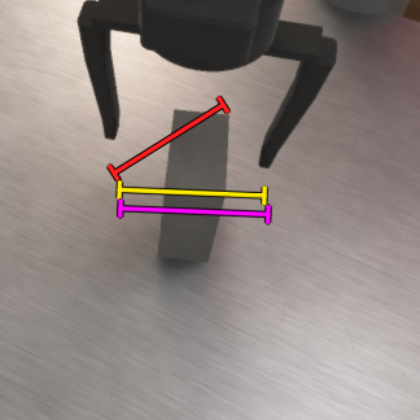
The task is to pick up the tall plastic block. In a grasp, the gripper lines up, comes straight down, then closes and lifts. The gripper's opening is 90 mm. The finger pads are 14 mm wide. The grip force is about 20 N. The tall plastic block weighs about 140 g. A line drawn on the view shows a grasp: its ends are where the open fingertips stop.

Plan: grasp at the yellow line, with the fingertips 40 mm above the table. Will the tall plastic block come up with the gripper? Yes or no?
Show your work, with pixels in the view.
Open fingertips: [119, 189] and [264, 195]
Way in: clear.
The fingers overlap it by 41 mm from their tips.
Width at the pads: 33 mm
Once gripped, the pads press on it about 5° from head-on.
Weight: about 140 g
Center of mass: [191, 188], 3 mm horizontally from the middle of where it's gripped
The pads can hold that.
Answer: Yes
